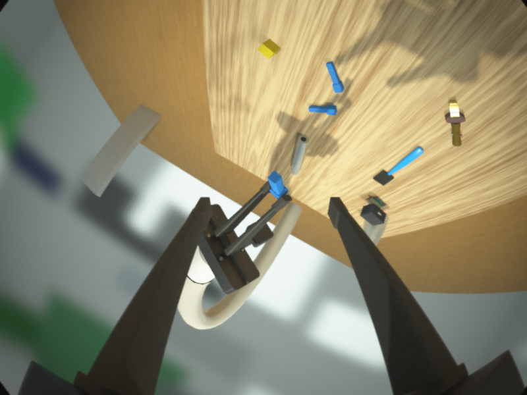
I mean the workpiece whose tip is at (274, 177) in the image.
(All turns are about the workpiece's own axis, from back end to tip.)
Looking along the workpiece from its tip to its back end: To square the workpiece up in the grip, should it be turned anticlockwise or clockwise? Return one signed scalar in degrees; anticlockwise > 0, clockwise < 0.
-14
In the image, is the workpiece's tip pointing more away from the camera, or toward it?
Toward
